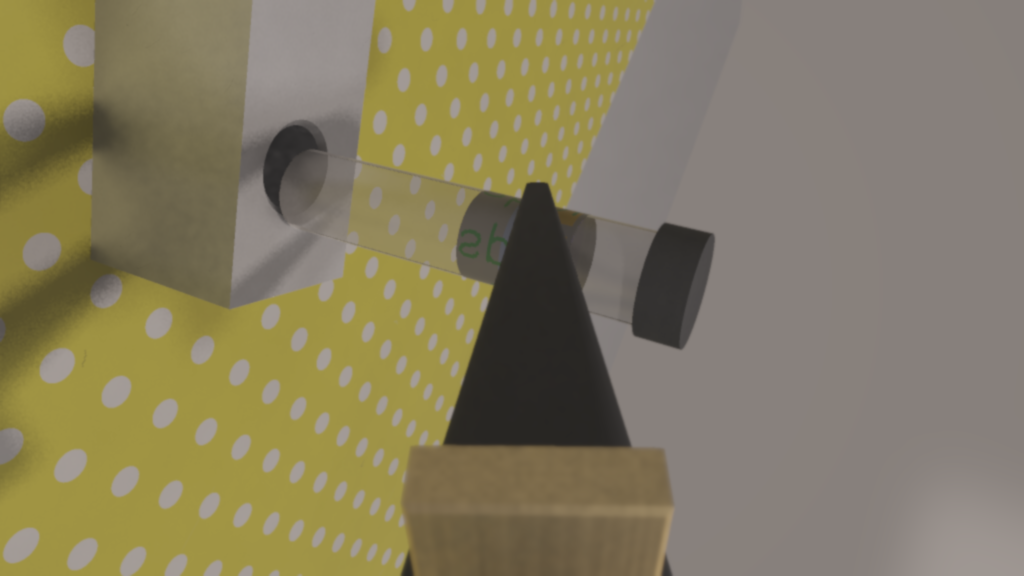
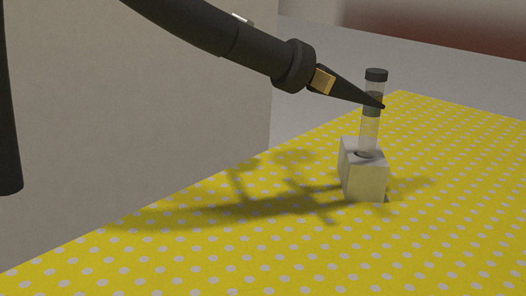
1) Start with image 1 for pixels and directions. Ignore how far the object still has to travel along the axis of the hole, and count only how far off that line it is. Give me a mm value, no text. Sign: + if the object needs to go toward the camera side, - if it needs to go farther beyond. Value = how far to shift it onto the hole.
3.5
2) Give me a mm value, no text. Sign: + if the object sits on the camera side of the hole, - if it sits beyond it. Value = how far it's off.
-3.5
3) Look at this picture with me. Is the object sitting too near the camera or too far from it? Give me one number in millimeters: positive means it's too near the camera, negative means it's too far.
-3.5 mm
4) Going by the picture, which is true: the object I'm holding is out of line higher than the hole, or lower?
lower
